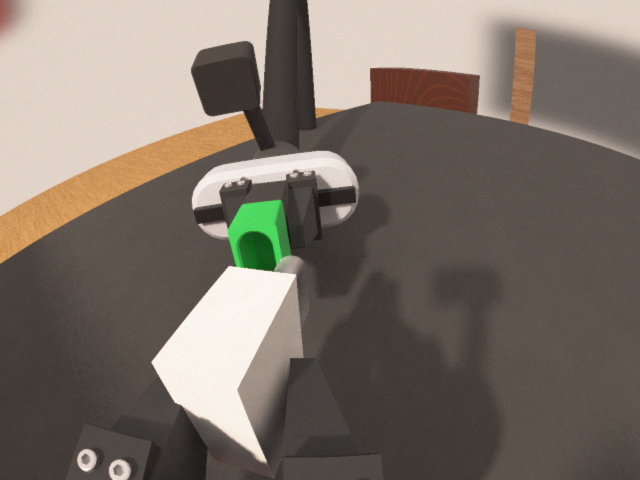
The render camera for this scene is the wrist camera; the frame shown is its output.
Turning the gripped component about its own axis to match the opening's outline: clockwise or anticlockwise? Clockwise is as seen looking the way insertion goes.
Anticlockwise

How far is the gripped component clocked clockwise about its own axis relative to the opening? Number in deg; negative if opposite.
4.2

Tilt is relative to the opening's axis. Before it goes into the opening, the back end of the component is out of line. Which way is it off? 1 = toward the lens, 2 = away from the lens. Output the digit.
2

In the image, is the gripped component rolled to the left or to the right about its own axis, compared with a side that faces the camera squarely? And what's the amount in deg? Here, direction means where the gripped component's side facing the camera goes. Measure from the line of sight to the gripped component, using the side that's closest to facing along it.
Left, 24.7°

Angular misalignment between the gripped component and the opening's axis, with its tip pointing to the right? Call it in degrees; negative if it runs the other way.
13.5

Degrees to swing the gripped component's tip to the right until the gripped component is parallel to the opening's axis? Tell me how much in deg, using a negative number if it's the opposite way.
-13.5

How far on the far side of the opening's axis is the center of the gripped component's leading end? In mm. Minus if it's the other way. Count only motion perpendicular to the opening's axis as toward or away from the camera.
-5

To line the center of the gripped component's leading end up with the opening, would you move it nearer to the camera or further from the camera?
Further

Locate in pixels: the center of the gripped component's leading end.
[295, 286]

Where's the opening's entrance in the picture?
[259, 267]

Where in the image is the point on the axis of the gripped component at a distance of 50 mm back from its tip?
[242, 394]

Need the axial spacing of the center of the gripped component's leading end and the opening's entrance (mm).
16 mm

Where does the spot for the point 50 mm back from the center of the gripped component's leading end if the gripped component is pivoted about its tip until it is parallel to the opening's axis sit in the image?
[287, 399]

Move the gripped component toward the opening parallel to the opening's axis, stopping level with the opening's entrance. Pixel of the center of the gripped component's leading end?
[297, 264]
